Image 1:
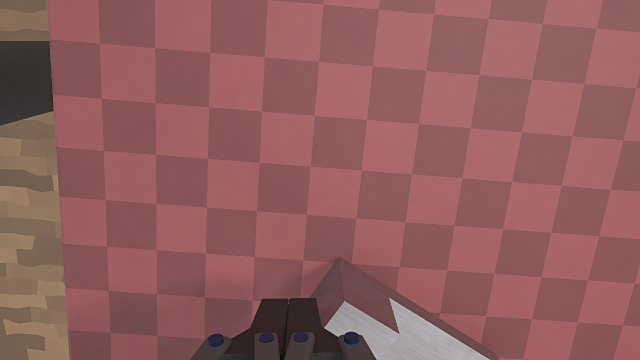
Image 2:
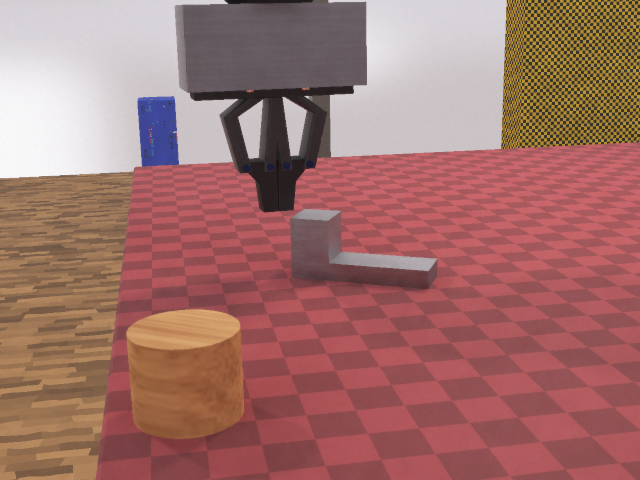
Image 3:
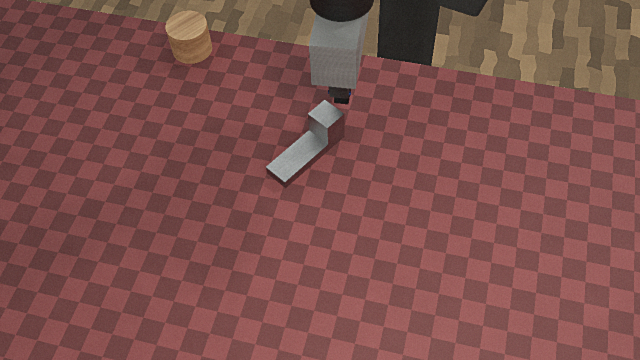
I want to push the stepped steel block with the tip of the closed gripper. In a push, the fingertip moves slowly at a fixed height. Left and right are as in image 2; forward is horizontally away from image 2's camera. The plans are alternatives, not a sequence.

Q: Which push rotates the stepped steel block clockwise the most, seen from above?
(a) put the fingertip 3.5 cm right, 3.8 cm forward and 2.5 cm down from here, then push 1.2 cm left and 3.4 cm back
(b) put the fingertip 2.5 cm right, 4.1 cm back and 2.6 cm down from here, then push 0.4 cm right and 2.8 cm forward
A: (b)

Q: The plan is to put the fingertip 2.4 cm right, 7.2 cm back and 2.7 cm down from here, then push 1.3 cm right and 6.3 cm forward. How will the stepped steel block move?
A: It slides, and turns clockwise by about 25° (seen from above).

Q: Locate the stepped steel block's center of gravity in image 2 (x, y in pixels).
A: (344, 254)

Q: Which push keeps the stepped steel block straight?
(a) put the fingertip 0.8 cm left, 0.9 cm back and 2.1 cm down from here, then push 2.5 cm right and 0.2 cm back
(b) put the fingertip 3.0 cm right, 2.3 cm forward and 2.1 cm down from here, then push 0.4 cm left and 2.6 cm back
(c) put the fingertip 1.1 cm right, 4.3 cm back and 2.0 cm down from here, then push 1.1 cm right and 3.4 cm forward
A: (a)

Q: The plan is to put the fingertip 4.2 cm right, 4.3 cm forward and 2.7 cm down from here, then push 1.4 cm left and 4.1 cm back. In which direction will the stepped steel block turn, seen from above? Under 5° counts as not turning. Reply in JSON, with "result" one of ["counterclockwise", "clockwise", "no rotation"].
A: {"result": "counterclockwise"}

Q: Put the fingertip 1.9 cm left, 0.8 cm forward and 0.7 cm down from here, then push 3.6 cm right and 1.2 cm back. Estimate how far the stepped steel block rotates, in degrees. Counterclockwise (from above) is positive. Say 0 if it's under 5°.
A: 0

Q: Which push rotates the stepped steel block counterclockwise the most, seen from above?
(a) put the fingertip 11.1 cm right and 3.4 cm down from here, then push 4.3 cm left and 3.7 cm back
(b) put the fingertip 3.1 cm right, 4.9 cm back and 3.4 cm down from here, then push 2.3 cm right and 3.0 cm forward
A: (b)

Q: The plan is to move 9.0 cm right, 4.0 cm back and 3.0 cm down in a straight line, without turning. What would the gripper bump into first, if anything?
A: The stepped steel block

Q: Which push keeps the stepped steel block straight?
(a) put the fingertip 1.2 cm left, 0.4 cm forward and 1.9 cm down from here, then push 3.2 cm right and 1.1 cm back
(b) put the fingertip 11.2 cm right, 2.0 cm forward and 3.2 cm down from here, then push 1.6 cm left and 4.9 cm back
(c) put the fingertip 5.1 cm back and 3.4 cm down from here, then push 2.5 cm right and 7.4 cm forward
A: (a)
